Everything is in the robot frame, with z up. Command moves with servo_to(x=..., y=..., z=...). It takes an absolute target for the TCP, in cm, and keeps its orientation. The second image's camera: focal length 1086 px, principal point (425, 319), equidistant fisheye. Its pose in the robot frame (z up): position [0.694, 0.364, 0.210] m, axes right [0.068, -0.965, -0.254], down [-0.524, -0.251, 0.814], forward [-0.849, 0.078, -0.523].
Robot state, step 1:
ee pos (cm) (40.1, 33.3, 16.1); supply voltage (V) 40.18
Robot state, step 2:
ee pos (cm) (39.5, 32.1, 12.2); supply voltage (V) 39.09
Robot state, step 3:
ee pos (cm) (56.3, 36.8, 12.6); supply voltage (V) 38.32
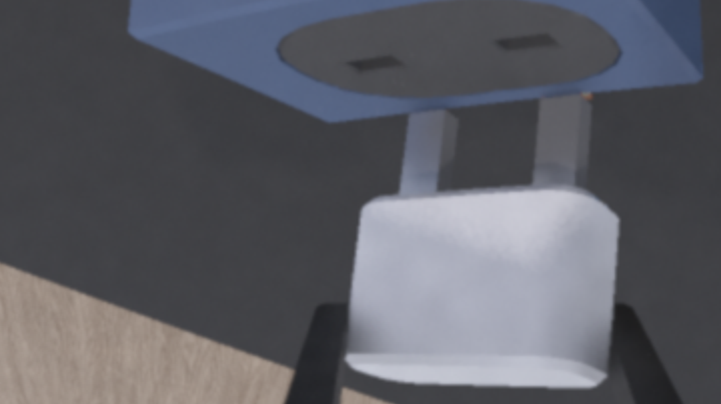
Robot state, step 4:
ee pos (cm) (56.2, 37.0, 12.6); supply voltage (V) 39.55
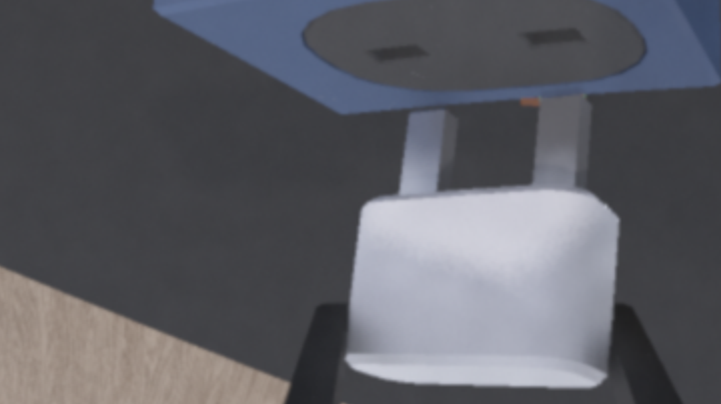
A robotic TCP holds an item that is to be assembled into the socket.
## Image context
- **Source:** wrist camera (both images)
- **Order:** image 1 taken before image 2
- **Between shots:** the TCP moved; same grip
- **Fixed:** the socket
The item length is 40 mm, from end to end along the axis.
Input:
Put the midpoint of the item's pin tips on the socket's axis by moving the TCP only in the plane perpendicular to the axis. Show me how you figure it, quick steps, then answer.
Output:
Now at (56.2, 37.0, 12.6)
Move by (1.8, 0.3, 1.0)
x: 56.2 + 1.8 = 58.0
y: 37.0 + 0.3 = 37.3
z: 12.6 + 1.0 = 13.6
So: servo_to(x=58.0, y=37.3, z=13.6)
